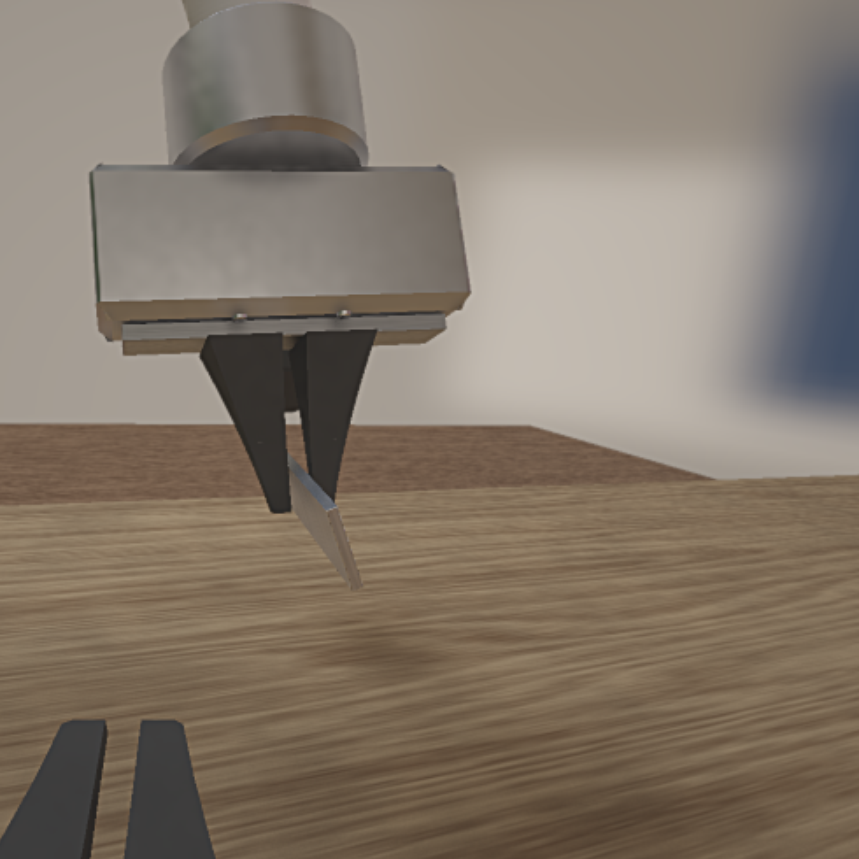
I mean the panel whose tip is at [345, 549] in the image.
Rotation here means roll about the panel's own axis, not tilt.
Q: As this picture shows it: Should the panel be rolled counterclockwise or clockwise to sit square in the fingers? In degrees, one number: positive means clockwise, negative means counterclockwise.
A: 18
